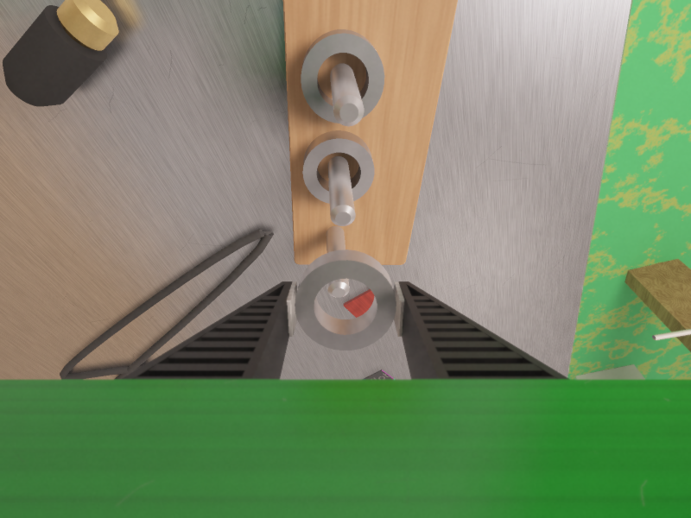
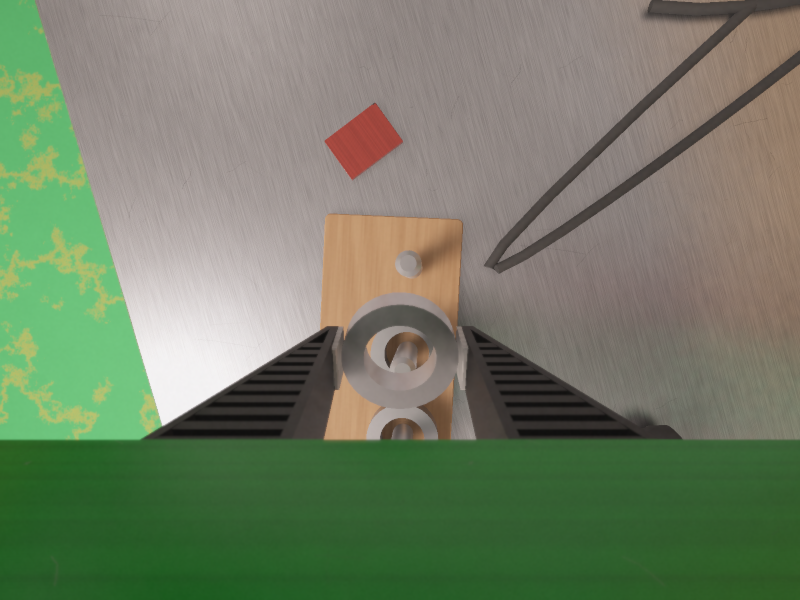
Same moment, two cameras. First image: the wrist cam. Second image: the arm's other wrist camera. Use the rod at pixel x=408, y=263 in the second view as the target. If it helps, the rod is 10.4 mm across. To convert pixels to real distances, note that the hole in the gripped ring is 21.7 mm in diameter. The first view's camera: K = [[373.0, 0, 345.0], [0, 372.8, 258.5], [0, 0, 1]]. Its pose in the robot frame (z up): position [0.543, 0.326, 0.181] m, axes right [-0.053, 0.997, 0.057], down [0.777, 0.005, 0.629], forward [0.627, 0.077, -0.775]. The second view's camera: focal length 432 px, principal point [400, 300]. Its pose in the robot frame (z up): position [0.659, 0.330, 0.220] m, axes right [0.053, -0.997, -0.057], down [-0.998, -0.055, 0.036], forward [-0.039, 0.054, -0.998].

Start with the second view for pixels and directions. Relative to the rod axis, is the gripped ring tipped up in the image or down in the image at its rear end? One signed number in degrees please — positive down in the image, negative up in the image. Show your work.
Leading end at [400, 343]
10 mm back along its center line: [400, 358]
If it were straight, that would be at [398, 347]
The difference has a component of 10.6 px down in the image
At about 3.34 px/mm, that's 10.6 / 3.34 = 3.2 mm
Its rear end leans asin(3.2 / 10) = 19° that way, so its leading end points up in the image
Answer: 19
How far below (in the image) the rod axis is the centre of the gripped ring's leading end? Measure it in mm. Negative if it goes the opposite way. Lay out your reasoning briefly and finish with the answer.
Leading end at [400, 343], rod at [408, 263]
Gap along the axis ≈ 28.4 mm
Pushed straight on, it lands at [404, 333]
Its miss has a component of 69.9 px down in the image
Scale that way ≈ 2.6 px/mm
Offset = 69.9 / 2.6 = 26.9 mm
Answer: 26.9
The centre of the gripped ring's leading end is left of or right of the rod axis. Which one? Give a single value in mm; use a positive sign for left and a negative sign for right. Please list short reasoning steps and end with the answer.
Leading end at [400, 343], rod at [408, 263]
Gap along the axis ≈ 28.4 mm
Pushed straight on, it lands at [404, 333]
Its miss has a component of 4.1 px left
Scale that way ≈ 2.6 px/mm
Offset = 4.1 / 2.6 = 1.6 mm
Answer: 1.6
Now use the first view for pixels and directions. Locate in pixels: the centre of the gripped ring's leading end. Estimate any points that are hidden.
[345, 293]
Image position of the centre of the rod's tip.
[338, 292]
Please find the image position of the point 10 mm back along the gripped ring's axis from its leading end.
[345, 306]
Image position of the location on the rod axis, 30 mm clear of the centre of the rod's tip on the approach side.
[341, 343]
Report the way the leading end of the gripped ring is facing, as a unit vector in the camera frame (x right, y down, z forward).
[0.00, -0.35, 0.94]
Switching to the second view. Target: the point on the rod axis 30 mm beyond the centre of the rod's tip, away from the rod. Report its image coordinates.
[404, 258]
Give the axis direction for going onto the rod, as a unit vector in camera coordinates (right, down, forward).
[0.06, -0.04, 1.00]
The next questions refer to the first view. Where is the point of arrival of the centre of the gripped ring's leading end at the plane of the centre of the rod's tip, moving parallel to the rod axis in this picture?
[341, 247]
